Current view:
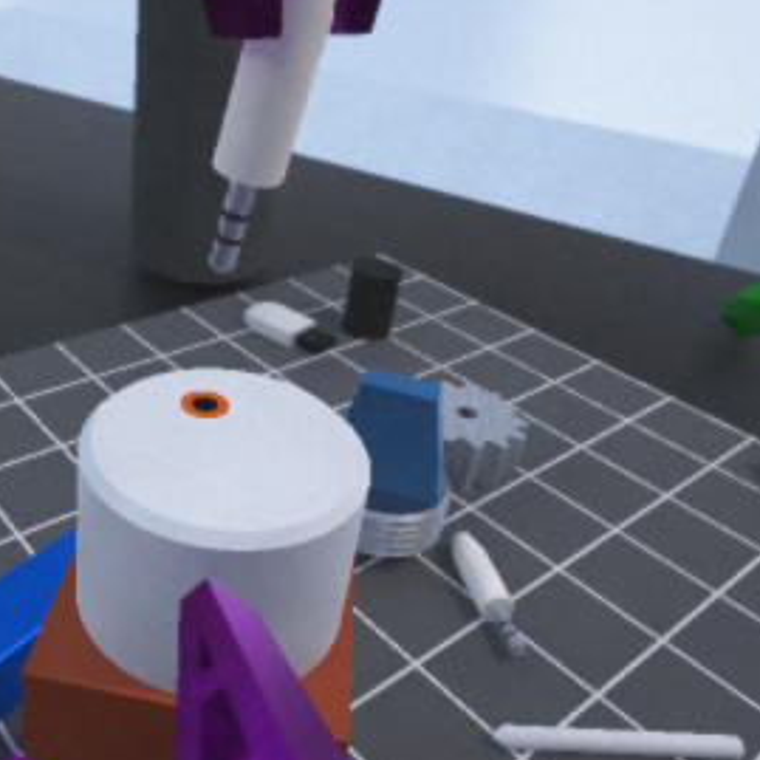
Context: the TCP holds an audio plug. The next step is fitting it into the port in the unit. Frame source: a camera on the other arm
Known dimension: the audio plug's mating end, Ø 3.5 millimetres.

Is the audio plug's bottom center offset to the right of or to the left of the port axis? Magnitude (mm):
0 mm
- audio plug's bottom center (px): (220, 267)
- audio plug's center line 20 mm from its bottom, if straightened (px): (234, 118)
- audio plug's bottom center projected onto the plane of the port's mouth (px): (206, 414)
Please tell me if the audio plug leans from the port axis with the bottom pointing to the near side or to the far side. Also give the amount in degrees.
4° to the far side
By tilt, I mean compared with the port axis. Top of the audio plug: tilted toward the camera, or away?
Toward
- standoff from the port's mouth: 24 mm
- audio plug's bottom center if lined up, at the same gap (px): (218, 258)
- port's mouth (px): (204, 404)
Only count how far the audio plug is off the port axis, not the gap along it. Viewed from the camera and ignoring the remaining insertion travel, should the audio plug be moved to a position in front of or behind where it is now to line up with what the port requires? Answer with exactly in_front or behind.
behind
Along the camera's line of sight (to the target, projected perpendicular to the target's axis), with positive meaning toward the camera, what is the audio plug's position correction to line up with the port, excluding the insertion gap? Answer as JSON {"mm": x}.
{"mm": -3}
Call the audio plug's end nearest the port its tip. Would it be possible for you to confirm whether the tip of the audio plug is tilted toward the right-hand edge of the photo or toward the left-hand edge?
It is tilted toward the left-hand edge.
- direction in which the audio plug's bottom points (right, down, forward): [-0.22, 0.82, 0.52]
